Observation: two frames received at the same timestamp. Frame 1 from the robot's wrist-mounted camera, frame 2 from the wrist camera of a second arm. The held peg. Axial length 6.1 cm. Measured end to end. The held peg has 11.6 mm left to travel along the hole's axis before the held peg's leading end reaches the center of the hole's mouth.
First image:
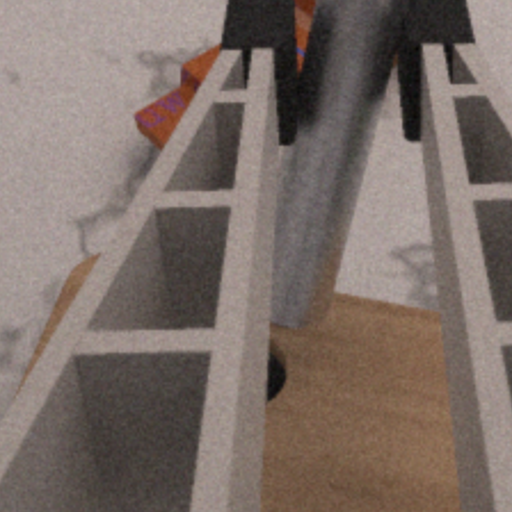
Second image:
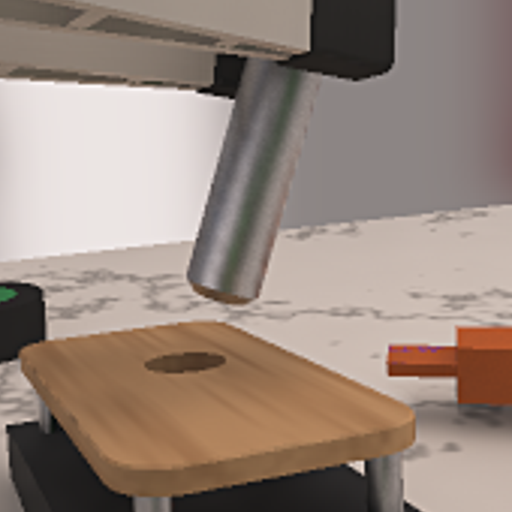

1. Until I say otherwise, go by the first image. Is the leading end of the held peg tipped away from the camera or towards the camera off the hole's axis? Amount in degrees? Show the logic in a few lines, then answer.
Leading end at [287, 311]
50 mm back along its center line: [354, 34]
If it were straight, that would be at [301, 91]
The difference has a component of 74.4 px away from the camera
At about 4.99 px/mm, that's 74.4 / 4.99 = 14.9 mm
Its rear end leans asin(14.9 / 50) = 17° that way, so its leading end points towards the camera
Answer: 17 deg towards
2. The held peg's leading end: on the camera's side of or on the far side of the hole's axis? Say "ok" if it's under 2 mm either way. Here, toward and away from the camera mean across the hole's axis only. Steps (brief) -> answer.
The first image: leading end at [287, 311], hole at [244, 369]
The second image: leading end at [219, 298], hole at [185, 362]
Let g be the gap along the axis, d the offset away from the first image's camera, and s the offset to the right in the first image
s ≈ 6.6 mm
In the first image it looks 9.0 mm out along the axis: 0.52 g + 0.85 d - 0.03 s = 9.0
In the second image it looks 10.3 mm out along the axis: 0.97 g + 0.11 d - 0.21 s = 10.3
Solving: g = 11.6 mm, d = 3.7 mm
Answer: far side
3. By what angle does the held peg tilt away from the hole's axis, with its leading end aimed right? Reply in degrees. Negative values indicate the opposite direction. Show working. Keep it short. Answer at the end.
Leading end at [287, 311]
50 mm back along its center line: [354, 34]
If it were straight, that would be at [301, 91]
The difference has a component of 55.1 px right
At about 7.31 px/mm, that's 55.1 / 7.31 = 7.5 mm
Its rear end leans asin(7.5 / 50) = 9° that way, so its leading end points left
Answer: -9
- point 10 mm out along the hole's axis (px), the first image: [244, 335]
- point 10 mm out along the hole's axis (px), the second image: [181, 305]
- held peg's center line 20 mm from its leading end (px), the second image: [251, 183]
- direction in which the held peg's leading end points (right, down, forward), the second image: [-0.27, 0.96, 0.09]
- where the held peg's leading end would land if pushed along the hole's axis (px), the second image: [223, 365]
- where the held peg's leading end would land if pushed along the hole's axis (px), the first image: [284, 351]
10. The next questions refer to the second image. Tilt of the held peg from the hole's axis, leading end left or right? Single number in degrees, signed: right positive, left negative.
-19
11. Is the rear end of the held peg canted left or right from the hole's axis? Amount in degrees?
19 deg right
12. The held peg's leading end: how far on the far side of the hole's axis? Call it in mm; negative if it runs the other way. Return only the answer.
-3.9
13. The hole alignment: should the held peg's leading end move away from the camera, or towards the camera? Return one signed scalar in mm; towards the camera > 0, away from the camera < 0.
-3.9
